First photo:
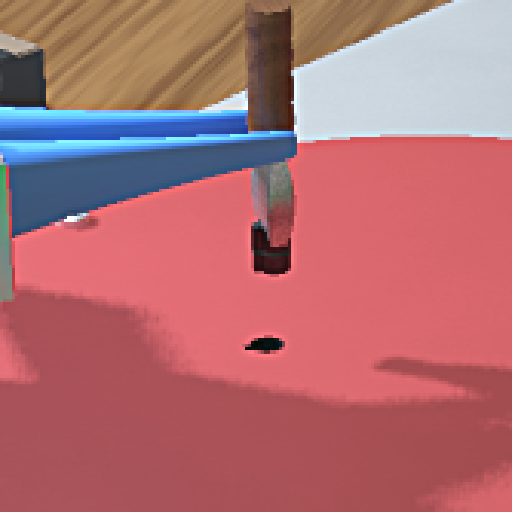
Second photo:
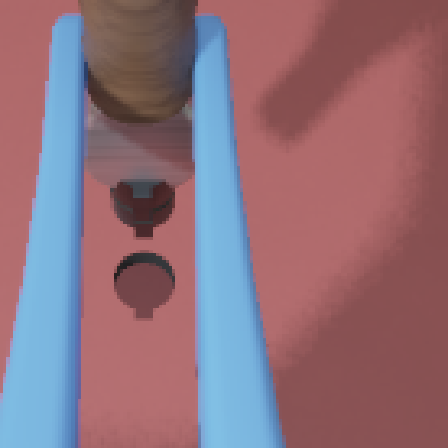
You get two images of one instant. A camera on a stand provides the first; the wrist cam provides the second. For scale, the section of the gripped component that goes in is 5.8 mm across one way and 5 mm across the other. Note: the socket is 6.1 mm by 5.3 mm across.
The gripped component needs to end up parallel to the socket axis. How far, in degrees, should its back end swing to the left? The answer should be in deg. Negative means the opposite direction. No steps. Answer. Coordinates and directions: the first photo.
0

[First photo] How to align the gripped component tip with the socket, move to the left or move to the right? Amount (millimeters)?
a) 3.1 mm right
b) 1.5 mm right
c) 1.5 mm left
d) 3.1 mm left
c

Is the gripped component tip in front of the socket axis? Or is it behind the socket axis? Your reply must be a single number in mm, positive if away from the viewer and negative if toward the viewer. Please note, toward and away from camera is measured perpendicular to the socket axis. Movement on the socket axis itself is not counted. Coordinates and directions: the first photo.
0.5
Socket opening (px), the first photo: (267, 345)
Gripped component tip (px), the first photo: (275, 268)
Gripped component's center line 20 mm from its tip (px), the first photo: (272, 147)
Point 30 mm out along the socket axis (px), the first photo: (263, 166)
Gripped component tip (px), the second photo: (143, 200)
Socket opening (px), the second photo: (144, 280)
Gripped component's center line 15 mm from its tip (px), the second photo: (141, 110)
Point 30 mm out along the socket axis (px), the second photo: (145, 114)
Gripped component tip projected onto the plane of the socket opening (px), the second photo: (143, 263)
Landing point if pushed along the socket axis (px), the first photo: (276, 343)
